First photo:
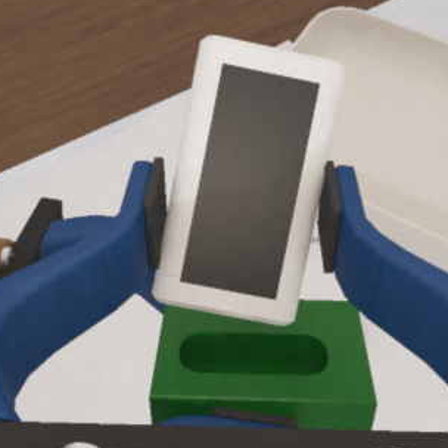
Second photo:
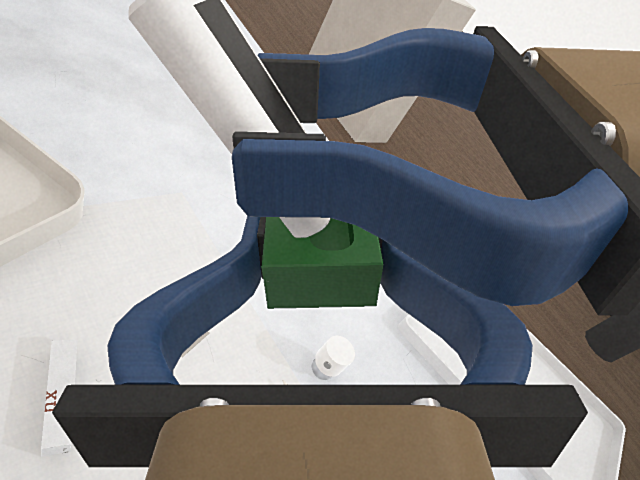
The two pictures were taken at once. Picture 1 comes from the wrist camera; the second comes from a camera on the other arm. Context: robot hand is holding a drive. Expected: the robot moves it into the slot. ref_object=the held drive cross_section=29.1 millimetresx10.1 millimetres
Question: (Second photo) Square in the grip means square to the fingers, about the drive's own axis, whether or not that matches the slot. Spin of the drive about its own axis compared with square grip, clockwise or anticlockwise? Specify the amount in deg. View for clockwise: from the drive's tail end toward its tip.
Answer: 2.8 degrees anticlockwise
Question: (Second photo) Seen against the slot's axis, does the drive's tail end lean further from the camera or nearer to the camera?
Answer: Further
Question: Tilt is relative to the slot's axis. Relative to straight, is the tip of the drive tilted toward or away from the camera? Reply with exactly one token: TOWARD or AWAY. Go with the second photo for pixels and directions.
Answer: TOWARD
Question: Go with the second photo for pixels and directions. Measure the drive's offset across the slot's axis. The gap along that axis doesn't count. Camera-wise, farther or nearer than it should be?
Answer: Nearer
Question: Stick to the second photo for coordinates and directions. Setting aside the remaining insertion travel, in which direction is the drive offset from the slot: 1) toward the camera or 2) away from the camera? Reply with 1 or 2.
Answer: 1
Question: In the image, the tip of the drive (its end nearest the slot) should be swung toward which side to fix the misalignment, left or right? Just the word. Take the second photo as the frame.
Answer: left
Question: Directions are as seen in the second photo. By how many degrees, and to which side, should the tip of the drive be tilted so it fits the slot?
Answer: 31.4° to the left
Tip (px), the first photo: x=222, y=310
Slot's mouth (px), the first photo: x=253, y=352
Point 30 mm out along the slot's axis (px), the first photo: x=258, y=233
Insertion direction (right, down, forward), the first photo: [-0.02, 0.82, 0.57]
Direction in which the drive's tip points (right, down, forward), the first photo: [-0.20, 0.98, 0.06]
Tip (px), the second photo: x=315, y=203
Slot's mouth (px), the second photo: x=329, y=210
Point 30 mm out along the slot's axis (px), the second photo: x=332, y=104
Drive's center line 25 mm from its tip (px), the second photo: x=255, y=116
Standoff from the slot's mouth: 7.7 mm
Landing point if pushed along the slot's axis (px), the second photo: x=315, y=226
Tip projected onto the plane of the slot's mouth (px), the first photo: x=222, y=337
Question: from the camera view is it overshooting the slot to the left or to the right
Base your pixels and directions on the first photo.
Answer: to the left
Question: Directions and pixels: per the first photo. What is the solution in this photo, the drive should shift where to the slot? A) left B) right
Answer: B
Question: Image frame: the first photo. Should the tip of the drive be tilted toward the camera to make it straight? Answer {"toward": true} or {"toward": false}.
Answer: {"toward": false}
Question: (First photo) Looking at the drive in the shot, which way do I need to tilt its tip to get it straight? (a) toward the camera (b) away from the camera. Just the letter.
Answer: b
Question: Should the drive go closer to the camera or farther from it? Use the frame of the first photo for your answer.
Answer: Closer
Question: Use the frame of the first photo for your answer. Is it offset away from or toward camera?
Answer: Away
